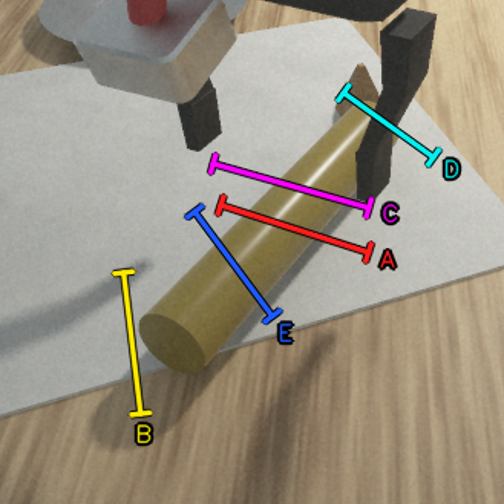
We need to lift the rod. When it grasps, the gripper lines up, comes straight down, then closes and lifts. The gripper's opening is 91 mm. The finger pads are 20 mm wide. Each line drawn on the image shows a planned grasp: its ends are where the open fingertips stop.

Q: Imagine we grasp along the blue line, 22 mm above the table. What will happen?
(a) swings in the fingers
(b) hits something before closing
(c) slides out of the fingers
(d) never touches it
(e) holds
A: c
